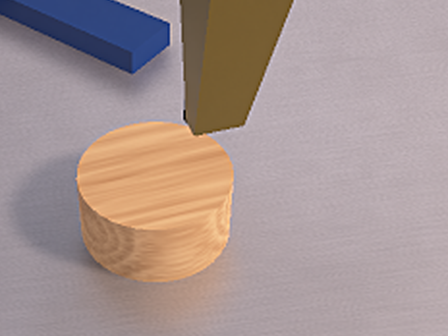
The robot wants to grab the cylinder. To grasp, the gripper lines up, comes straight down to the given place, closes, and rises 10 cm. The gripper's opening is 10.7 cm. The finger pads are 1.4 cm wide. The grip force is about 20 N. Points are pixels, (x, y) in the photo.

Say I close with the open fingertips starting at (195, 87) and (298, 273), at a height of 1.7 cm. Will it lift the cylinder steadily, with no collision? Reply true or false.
false
